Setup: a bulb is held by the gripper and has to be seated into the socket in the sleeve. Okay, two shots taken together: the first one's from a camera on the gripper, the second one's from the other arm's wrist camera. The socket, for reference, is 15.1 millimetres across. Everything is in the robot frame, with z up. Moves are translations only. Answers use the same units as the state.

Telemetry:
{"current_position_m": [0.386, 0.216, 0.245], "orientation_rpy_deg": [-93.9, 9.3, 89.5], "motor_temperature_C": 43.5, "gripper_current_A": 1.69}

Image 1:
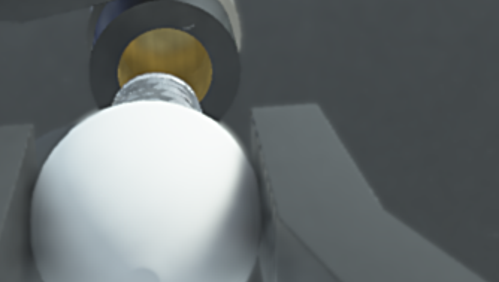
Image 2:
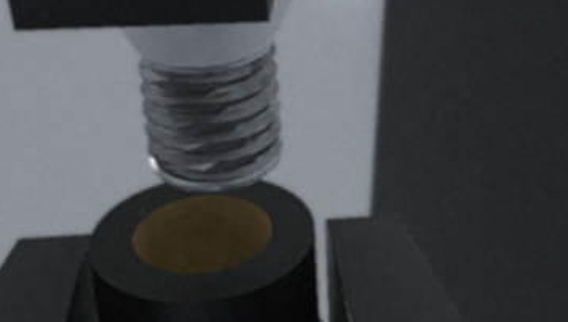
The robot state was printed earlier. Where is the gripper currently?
[0.386, 0.216, 0.245]
